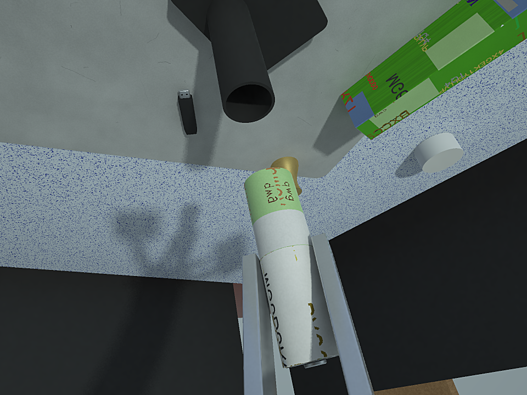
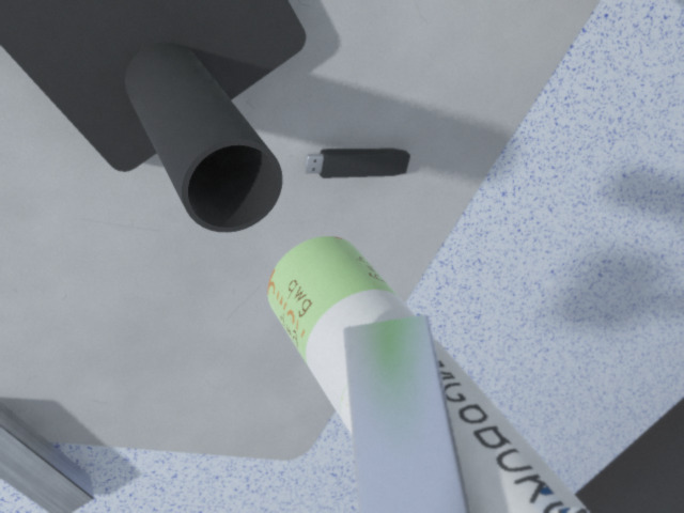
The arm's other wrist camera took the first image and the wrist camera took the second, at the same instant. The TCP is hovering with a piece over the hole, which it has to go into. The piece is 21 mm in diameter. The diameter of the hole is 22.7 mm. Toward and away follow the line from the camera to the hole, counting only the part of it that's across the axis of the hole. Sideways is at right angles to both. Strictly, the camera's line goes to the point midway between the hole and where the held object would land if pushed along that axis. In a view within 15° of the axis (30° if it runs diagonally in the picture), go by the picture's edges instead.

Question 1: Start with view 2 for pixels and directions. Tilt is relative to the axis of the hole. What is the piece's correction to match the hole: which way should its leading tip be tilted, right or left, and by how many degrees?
Right, 2 degrees
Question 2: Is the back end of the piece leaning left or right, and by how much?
Right, 2°
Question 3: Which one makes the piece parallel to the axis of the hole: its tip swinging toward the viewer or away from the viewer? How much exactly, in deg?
0°
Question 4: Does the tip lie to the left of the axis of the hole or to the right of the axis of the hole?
Right
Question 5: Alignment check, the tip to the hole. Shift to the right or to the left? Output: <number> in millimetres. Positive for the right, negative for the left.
-3.9
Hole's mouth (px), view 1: (249, 103)
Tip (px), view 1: (267, 181)
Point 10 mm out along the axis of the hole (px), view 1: (252, 118)
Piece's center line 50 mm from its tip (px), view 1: (298, 298)
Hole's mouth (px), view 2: (233, 187)
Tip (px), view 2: (315, 280)
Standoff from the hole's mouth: 43.3 mm
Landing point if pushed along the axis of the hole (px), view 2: (249, 183)
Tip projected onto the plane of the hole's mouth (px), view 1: (250, 109)
